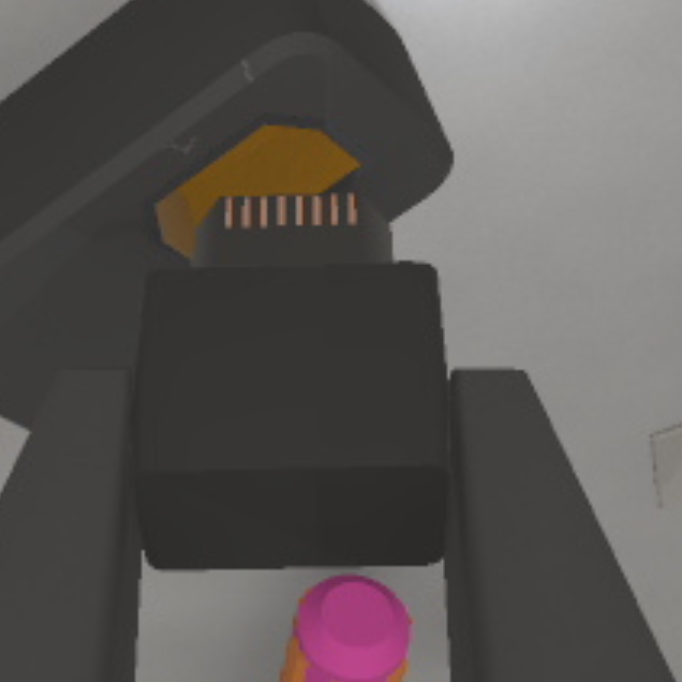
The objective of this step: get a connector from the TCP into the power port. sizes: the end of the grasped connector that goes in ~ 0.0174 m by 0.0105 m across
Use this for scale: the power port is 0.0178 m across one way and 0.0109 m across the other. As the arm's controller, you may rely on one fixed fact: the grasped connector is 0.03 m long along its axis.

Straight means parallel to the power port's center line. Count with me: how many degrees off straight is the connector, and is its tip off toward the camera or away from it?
7 degrees, away from the camera.
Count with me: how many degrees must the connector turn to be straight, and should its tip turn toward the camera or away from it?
7 degrees, toward the camera.
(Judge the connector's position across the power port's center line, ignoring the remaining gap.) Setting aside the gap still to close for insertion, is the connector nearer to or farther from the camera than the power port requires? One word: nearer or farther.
farther
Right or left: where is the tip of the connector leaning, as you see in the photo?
right
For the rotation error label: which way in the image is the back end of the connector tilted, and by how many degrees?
Left, 13°
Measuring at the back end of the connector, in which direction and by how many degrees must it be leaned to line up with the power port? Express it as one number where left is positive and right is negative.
-13°
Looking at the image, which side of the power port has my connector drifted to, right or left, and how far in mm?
Right, 2.6 mm
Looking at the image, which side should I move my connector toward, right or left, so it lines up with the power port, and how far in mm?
Left, 2.6 mm
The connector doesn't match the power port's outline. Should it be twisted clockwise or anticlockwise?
anticlockwise
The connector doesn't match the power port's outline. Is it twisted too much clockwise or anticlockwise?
clockwise
